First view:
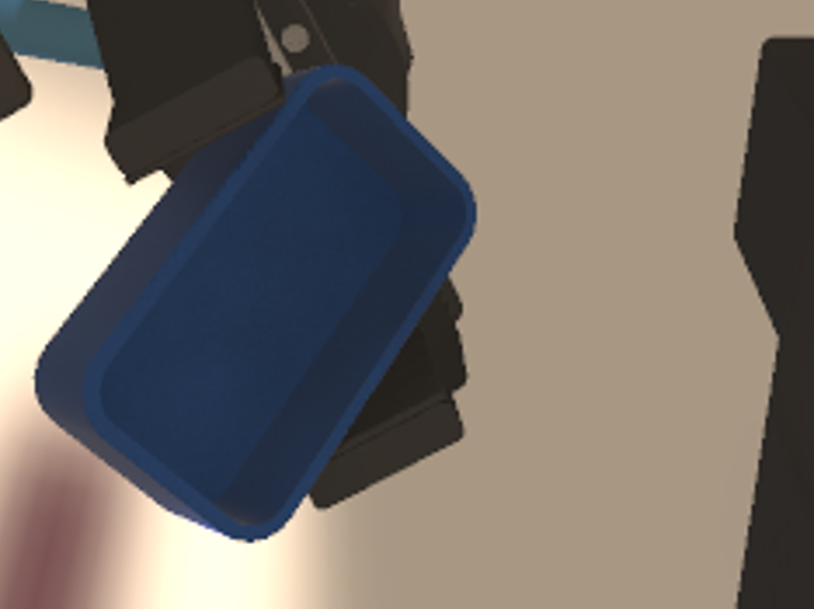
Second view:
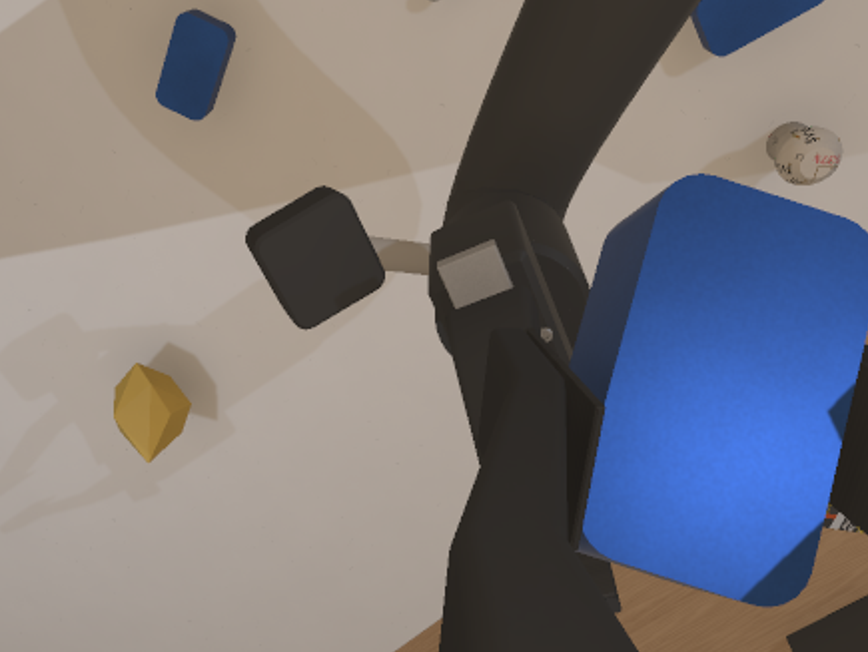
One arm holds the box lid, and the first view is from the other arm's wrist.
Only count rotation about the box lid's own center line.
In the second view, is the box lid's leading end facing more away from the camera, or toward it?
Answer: Away
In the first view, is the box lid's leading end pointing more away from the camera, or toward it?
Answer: Toward
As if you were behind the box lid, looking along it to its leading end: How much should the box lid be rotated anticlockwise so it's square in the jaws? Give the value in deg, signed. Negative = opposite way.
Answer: 18.4
